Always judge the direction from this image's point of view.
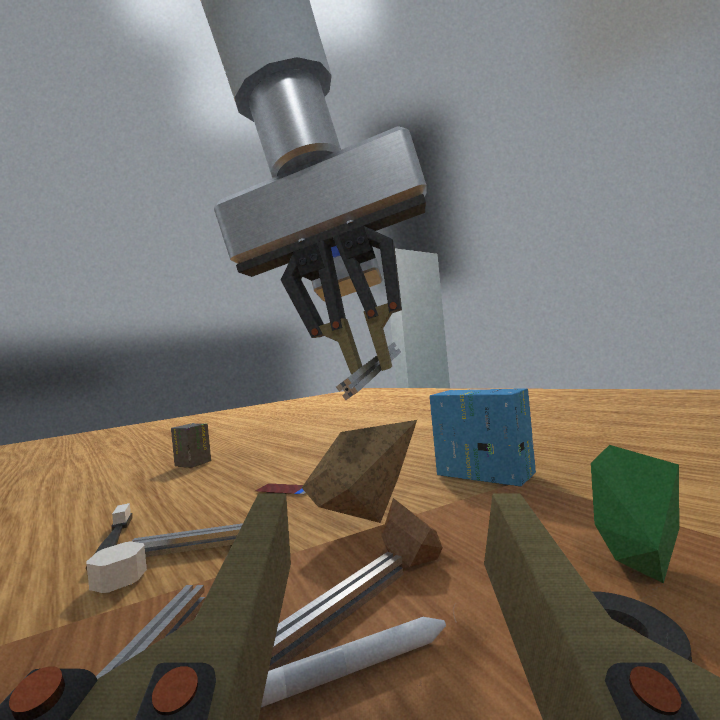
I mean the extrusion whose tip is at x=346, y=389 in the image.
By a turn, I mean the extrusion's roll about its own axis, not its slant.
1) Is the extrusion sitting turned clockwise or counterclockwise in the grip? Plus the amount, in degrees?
counterclockwise, 19°
